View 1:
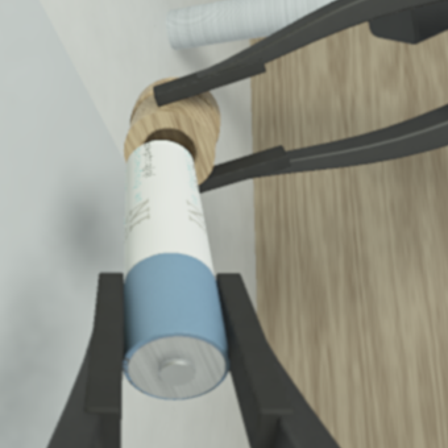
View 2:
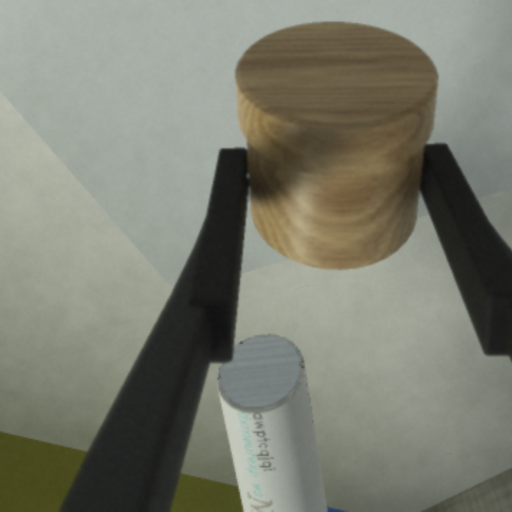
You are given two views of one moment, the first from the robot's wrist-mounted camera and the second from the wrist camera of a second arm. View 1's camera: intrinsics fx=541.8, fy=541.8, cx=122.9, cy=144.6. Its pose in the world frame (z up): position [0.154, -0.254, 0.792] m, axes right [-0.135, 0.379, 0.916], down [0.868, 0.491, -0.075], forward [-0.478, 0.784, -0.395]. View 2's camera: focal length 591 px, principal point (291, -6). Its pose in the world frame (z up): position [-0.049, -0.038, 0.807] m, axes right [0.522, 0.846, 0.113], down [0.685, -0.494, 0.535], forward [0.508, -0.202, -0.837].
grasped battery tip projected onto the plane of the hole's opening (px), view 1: (173, 110)
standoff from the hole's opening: 44.4 mm
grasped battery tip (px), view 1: (159, 169)
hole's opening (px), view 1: (168, 153)
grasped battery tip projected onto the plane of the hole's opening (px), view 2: (253, 228)
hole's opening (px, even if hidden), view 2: (332, 201)

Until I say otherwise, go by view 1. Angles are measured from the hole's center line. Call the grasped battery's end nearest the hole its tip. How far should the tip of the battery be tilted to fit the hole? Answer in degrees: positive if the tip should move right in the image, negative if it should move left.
+9.8°

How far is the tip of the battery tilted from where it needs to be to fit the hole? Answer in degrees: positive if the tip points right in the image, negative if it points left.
-9.8°
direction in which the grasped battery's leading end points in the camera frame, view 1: [0.01, -0.52, 0.85]
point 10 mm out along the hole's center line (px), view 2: (332, 235)

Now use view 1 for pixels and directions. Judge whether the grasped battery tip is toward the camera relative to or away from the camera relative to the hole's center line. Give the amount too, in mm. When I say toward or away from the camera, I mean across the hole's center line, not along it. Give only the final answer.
toward, 18.5 mm

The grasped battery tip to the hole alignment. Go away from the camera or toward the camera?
away
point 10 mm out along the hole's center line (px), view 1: (166, 166)
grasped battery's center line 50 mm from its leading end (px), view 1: (170, 292)
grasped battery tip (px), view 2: (260, 369)

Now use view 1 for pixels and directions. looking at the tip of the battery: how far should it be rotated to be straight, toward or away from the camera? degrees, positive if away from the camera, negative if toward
+2.0°

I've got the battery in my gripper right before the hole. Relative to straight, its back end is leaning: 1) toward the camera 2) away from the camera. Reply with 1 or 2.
2
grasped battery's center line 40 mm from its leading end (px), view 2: (282, 490)

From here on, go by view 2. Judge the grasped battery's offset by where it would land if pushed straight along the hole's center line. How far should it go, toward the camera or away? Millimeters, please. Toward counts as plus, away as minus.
-7.5 mm

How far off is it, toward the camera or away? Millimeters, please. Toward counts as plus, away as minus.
+7.5 mm

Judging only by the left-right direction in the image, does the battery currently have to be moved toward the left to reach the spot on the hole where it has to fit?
No

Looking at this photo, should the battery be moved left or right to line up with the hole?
It should be moved right.
